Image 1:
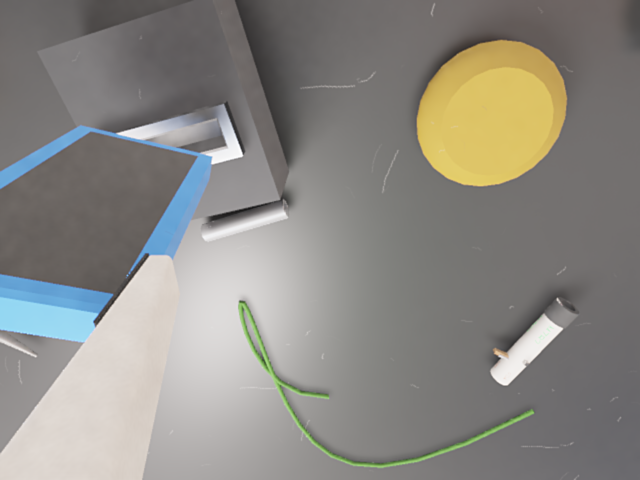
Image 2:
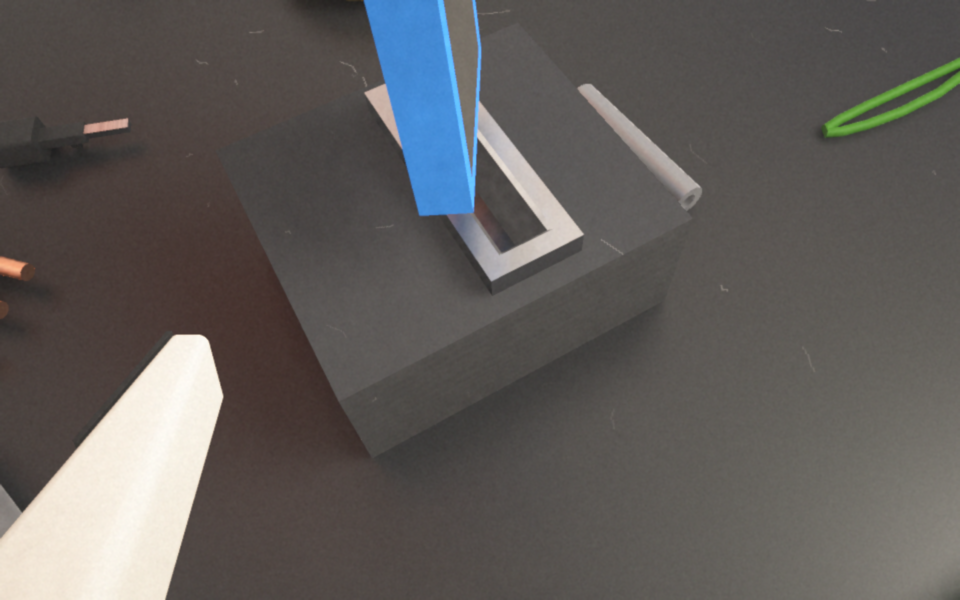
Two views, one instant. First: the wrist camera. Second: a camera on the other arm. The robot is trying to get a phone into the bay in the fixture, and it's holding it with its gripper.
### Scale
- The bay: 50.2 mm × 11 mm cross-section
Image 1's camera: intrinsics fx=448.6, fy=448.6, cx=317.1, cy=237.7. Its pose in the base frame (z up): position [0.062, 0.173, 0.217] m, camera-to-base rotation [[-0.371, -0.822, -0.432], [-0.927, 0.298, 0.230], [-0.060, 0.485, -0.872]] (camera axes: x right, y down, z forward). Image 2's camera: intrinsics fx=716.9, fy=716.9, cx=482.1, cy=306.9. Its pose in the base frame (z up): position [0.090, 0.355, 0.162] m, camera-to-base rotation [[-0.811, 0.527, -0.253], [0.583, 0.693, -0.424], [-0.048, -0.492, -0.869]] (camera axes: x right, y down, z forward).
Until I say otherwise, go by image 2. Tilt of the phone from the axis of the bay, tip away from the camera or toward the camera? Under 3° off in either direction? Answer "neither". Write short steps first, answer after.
If it were straight, the phone would be seen about 44° from end-on
It's seen about 50° from end-on
Its rear end leans 50 - 44 = 6° away from the camera, so its tip points toward the camera
Answer: toward

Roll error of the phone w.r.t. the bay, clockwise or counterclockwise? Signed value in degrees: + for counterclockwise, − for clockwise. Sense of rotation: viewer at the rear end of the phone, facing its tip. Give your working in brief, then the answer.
Across its tip, its midline runs from [436, 131] to [472, 128]
Matched to the bay, that would run from [437, 137] to [470, 122]
So it's rolled about 30° clockwise
Answer: -30

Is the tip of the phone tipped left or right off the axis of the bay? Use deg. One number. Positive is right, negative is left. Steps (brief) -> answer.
Tip at [454, 129]
20 mm back along its center line: [439, 44]
If it were straight, that would be at [444, 51]
The difference has a component of 5.2 px left
At about 5.52 px/mm, that's 5.2 / 5.52 = 0.9 mm
Its rear end leans asin(0.9 / 20) = 3° that way, so its tip points right
Answer: 3

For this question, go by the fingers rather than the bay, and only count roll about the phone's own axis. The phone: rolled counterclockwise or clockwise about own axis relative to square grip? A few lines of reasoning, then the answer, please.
Across its tip, its midline runs from [436, 131] to [472, 128]
Square in the fingers, that would run from [436, 134] to [471, 125]
So it's rolled about 17° clockwise
Answer: clockwise

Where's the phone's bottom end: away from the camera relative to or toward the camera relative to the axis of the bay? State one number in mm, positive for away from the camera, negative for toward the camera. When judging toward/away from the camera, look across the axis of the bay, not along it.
-2.5

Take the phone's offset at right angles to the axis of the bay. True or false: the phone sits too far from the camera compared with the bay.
False
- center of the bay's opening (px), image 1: [165, 148]
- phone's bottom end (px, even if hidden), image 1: [148, 152]
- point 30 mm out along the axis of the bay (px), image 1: [135, 175]
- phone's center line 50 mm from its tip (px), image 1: [100, 202]
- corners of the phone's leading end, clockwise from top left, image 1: [85, 128], [209, 157], [206, 175], [84, 147]
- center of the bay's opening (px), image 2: [466, 158]
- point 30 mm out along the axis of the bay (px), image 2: [455, 49]
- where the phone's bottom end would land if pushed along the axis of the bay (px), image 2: [458, 167]
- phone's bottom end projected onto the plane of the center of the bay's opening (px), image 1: [159, 143]
